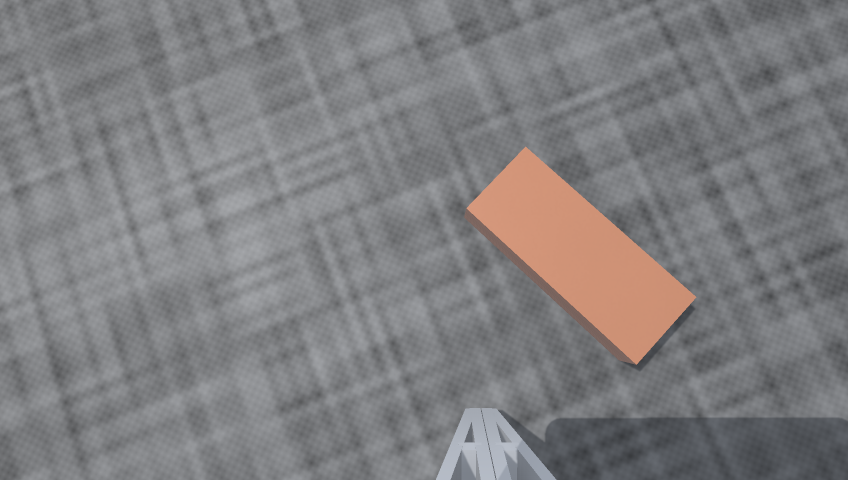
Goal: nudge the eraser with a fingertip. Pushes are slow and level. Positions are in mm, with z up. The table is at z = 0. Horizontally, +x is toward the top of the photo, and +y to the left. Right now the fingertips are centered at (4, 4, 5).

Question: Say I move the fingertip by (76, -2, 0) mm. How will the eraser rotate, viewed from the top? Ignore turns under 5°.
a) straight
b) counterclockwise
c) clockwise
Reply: c
